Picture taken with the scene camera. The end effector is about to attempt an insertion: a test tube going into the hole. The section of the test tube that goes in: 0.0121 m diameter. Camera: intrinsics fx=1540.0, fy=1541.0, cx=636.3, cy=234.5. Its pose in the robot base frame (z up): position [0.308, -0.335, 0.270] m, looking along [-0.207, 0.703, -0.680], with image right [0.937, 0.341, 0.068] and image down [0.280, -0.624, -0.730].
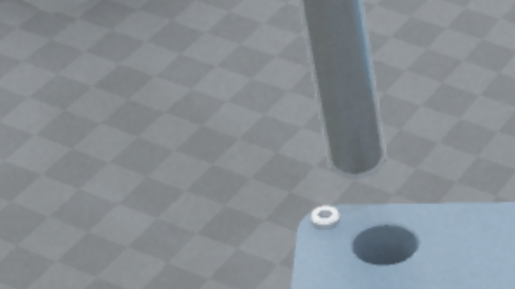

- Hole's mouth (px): (385, 243)
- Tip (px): (357, 163)
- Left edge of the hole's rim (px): (352, 245)
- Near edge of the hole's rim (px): (386, 263)
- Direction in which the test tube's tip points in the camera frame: [0.01, 0.76, 0.65]
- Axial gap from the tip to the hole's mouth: 9.5 mm
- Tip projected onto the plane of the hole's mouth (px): (360, 199)
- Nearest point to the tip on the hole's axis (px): (383, 206)

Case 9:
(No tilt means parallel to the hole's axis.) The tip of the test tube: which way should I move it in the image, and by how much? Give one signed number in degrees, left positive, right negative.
5°

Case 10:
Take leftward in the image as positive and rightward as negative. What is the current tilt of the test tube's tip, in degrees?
-5°

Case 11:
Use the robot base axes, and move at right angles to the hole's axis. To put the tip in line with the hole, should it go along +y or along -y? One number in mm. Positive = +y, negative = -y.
-11.0

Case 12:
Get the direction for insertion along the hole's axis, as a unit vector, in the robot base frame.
[0.04, -0.07, -1.00]

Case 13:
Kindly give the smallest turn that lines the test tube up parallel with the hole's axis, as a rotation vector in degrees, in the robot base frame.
[-4, 3, 0]

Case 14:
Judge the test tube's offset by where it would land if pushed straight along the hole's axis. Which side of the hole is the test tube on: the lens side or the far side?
the far side

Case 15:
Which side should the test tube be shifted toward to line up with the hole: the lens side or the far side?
the lens side

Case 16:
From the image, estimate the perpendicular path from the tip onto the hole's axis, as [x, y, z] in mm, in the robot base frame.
[11.4, -11.0, 1.2]

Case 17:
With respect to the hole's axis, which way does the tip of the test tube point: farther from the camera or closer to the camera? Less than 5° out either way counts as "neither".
neither
